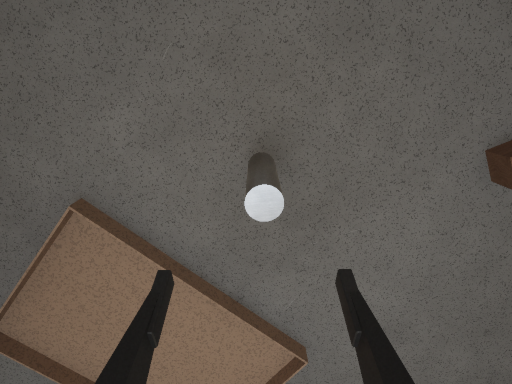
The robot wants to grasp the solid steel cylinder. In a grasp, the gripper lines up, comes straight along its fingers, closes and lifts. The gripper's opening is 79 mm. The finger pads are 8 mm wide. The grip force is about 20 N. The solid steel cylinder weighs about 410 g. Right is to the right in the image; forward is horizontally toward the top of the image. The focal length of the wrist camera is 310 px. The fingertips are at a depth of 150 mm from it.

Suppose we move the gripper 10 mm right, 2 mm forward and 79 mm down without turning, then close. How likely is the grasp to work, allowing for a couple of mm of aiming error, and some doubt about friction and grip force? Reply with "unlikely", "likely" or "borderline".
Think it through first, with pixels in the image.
Open fingertips: (213, 211) and (322, 210)
Their height above the table: 80 mm
Way in: clear.
The fingers overlap it by 12 mm from their tips.
They only catch its edge, so the first finger pushes it aside.
Answer: unlikely
